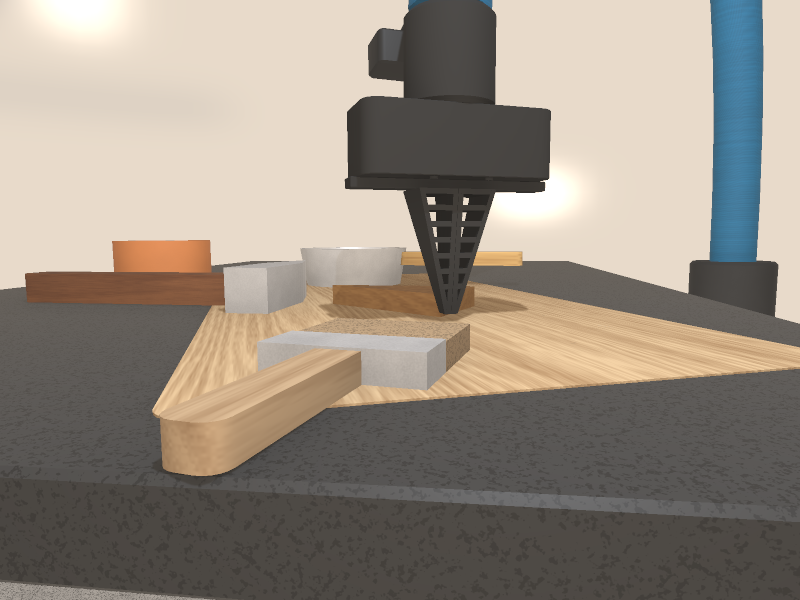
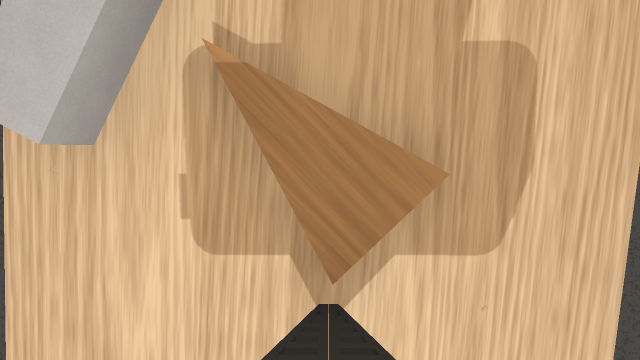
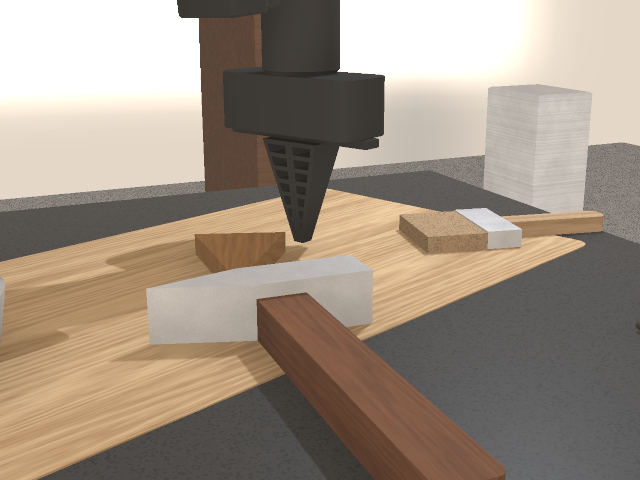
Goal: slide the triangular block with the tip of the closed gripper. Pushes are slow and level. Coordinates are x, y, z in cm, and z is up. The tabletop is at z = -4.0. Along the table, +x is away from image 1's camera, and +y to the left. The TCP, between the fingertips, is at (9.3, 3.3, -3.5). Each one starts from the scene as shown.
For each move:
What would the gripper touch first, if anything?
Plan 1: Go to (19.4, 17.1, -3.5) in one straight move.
The hammer
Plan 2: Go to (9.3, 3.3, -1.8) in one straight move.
Nothing
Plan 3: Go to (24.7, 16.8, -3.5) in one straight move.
The triangular block
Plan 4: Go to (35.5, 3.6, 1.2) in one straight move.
The triangular block
